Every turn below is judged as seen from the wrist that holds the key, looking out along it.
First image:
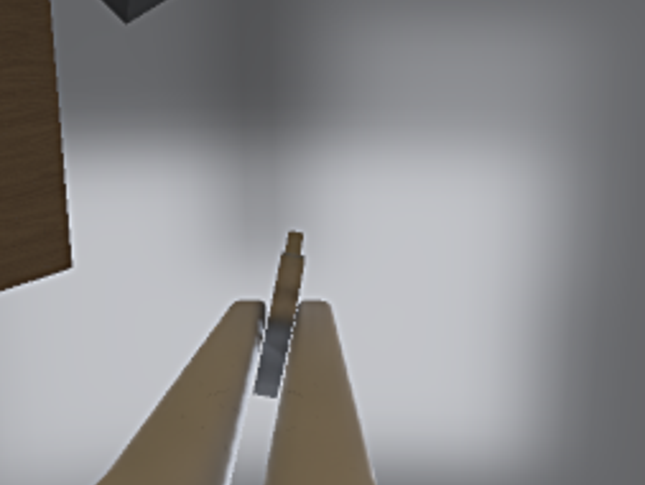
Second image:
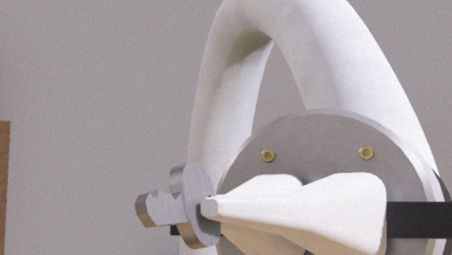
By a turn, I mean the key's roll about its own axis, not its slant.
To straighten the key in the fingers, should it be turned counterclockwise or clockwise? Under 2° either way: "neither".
counterclockwise
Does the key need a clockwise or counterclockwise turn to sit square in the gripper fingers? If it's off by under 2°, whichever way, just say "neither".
counterclockwise
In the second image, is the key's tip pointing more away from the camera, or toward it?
toward
